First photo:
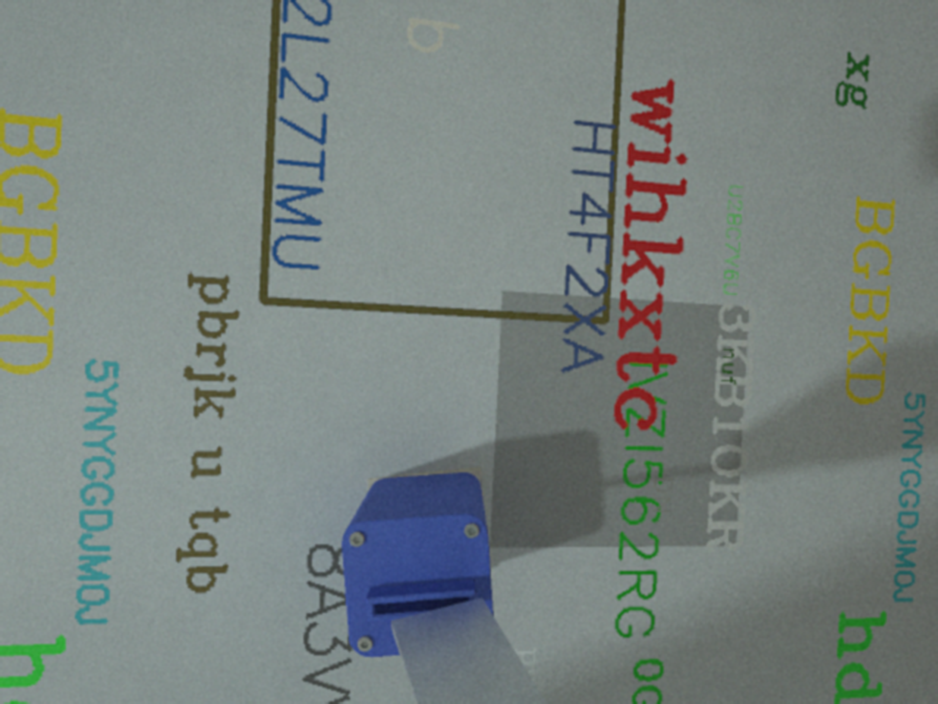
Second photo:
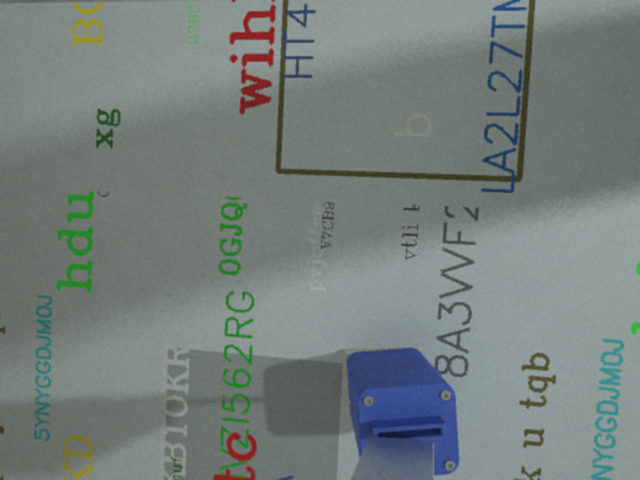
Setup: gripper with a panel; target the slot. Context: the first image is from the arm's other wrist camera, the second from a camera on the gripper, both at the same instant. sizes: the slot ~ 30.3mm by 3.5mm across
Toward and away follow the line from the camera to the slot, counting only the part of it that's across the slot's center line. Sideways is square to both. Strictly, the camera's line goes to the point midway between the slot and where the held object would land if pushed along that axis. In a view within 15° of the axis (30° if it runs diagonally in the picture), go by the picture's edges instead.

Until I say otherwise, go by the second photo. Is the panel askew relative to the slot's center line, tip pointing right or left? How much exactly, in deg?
13° right
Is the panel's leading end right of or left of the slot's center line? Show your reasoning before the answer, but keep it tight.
Tip at [400, 441], slot at [409, 434]
Gap along the axis ≈ 4.6 mm
Pushed straight in, it lands at [398, 435]
Its miss has a component of 10.8 px left
Scale that way ≈ 2.12 px/mm
Offset = 10.8 / 2.12 = 5.1 mm
Answer: Left
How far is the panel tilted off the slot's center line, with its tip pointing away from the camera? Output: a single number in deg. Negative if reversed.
14
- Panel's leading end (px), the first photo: [437, 612]
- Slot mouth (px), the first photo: [421, 606]
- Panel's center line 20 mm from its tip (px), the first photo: [457, 655]
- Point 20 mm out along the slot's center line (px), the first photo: [416, 641]
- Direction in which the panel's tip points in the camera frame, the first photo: [-0.33, -0.15, 0.93]
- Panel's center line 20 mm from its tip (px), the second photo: [396, 461]
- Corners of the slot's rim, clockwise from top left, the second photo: [377, 433], [441, 428], [441, 435], [377, 440]
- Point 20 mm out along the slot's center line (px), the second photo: [421, 460]
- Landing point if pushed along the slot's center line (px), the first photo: [438, 605]
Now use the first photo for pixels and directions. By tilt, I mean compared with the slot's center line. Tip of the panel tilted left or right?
Left
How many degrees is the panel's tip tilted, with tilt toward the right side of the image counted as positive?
-19°
